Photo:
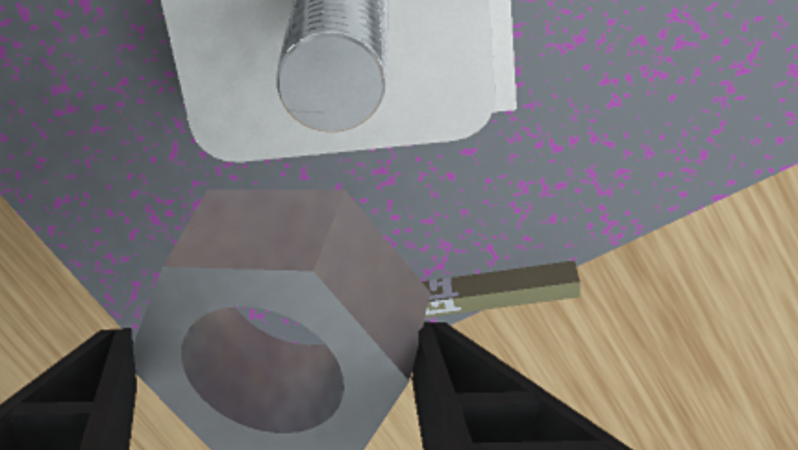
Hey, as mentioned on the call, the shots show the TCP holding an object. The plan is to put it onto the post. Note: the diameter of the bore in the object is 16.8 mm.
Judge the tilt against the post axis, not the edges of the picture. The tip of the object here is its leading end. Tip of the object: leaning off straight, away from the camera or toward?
Toward
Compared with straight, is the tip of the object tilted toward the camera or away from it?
The tip is tilted 5.5° toward the camera.
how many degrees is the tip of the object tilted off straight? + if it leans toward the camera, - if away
+5.5°
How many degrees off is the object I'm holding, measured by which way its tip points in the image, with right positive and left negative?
9.4°
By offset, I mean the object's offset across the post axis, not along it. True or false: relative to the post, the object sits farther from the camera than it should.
True
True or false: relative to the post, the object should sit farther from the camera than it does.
False
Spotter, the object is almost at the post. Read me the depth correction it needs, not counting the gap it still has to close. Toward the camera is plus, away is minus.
+5.2 mm
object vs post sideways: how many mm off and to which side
0.9 mm, left
